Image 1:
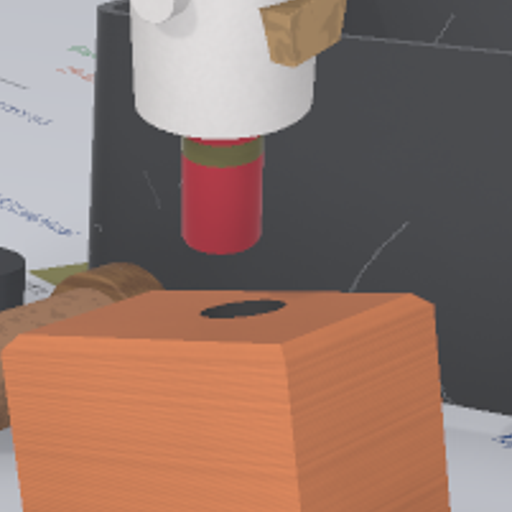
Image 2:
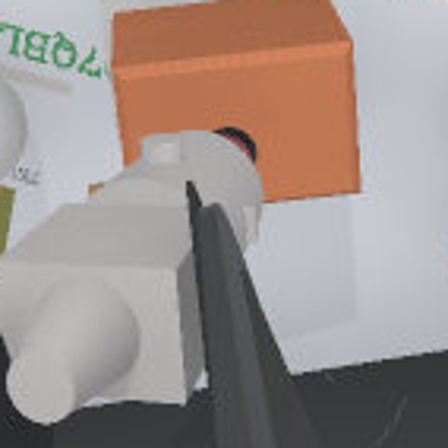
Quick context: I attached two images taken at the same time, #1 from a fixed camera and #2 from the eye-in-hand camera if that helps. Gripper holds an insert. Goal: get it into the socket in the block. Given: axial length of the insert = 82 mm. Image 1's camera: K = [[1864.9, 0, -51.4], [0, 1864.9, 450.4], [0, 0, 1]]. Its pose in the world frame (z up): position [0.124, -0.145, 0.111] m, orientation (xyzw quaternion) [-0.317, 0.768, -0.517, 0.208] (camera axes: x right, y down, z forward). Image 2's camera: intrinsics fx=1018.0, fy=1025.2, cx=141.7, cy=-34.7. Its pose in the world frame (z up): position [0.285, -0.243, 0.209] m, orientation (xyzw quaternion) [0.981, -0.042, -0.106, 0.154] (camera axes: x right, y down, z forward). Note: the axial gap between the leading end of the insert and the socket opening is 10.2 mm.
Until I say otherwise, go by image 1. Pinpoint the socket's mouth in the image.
[242, 308]
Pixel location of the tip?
[221, 235]
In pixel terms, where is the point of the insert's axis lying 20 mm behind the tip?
[223, 87]
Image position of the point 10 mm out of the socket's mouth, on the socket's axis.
[234, 231]
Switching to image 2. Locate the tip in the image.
[226, 161]
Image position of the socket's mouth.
[228, 153]
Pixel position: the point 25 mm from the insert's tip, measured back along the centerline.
[188, 207]
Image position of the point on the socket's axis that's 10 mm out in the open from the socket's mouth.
[233, 180]
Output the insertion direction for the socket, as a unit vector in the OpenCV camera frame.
[-0.01, -0.29, 0.96]
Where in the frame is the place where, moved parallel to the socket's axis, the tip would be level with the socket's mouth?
[221, 135]
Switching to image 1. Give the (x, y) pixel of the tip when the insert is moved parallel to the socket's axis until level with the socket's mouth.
[230, 315]
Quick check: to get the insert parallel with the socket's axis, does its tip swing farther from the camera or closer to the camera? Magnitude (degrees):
21° closer
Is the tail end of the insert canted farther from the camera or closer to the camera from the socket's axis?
closer
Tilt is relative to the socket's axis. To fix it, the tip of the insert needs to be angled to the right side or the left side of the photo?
It needs to be angled to the right side.
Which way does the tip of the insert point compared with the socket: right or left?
Left
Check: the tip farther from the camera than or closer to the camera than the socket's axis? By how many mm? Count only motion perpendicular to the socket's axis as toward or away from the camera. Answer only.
4 mm closer
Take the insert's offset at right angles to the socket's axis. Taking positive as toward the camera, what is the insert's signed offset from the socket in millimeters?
+4 mm
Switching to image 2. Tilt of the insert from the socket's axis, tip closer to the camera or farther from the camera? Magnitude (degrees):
15° farther
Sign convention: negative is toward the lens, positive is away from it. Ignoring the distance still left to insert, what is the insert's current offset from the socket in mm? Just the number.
-4
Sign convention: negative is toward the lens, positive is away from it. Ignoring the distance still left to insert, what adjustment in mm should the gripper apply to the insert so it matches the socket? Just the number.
4
